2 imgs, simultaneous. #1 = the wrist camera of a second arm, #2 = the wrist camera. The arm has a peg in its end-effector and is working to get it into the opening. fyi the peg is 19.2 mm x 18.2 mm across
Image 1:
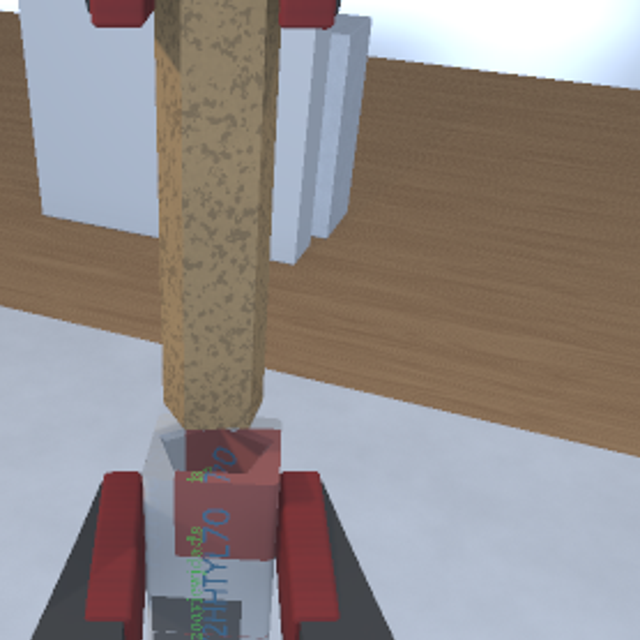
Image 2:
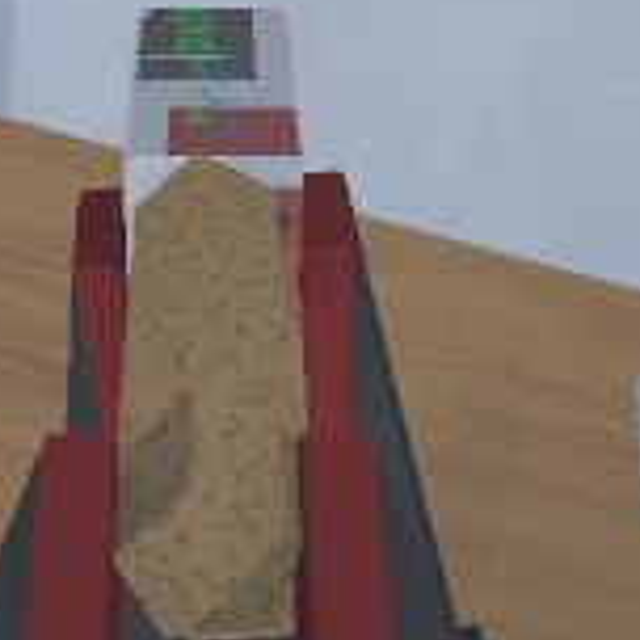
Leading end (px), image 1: (214, 408)
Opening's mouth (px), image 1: (215, 446)
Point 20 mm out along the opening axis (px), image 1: (216, 344)
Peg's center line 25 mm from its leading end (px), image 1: (215, 276)
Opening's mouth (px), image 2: (213, 242)
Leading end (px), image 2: (208, 221)
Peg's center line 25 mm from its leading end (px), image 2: (209, 313)
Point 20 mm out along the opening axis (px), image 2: (214, 313)
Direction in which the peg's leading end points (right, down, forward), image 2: [0.00, -0.66, 0.76]
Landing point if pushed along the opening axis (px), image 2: (208, 205)
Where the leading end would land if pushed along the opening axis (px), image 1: (213, 432)
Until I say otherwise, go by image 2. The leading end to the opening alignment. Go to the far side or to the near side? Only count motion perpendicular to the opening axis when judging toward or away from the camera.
Far side
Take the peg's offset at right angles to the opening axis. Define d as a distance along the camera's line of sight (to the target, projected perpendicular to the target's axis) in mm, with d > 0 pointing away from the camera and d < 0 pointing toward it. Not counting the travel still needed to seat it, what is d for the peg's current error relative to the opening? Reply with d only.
-6
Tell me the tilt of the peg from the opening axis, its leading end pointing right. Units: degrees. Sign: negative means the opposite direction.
0
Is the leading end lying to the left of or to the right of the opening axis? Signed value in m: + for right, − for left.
-0.001
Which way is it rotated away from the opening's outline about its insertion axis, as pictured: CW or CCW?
CCW
